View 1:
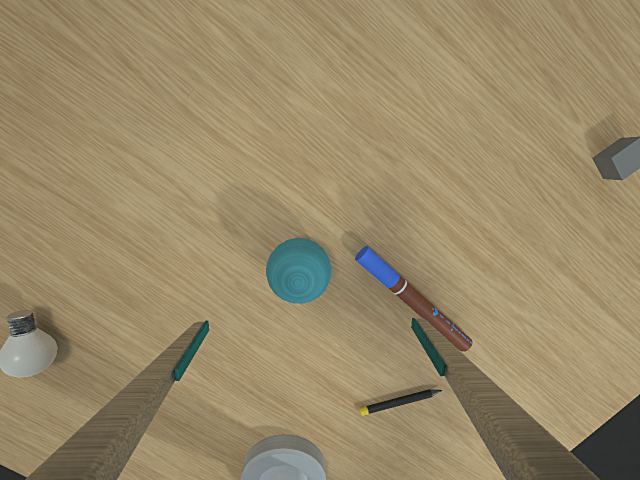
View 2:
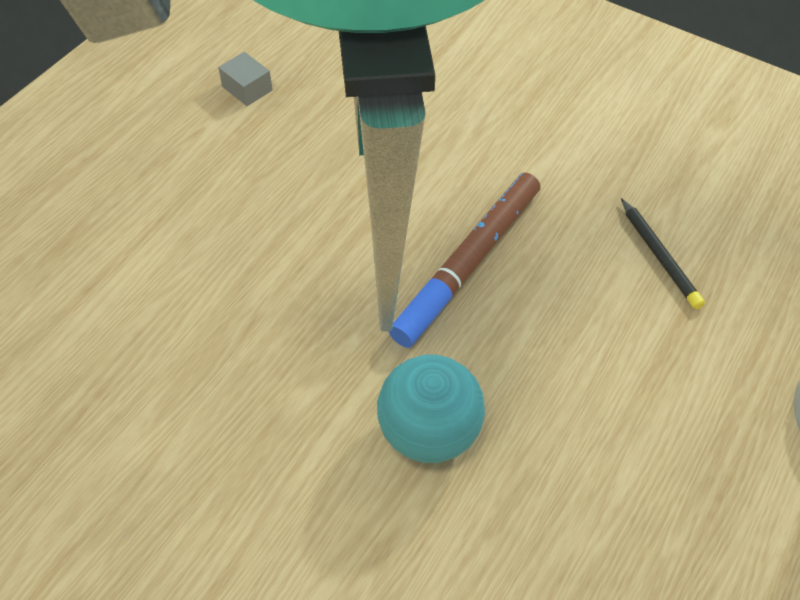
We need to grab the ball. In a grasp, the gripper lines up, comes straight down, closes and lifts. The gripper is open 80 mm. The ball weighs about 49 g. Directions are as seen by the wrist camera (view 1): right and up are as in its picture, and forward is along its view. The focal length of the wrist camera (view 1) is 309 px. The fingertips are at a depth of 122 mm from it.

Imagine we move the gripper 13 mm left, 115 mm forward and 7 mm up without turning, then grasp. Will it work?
No
